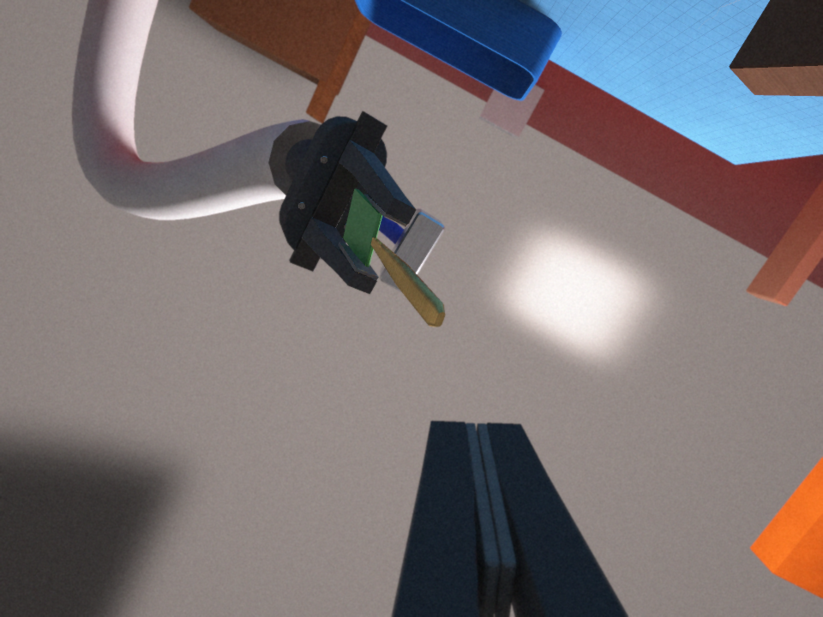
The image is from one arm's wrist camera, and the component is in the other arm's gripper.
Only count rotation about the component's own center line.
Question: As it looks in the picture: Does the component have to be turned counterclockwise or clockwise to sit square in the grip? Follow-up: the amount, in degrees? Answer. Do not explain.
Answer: clockwise, 16°
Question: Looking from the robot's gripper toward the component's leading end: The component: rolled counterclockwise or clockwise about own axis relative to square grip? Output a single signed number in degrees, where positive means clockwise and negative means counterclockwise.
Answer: +16
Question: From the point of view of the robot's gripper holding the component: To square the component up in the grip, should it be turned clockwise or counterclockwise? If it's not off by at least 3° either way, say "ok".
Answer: counterclockwise
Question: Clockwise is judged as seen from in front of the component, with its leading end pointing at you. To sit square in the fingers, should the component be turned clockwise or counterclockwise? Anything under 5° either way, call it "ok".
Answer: clockwise
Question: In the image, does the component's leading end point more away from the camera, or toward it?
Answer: toward
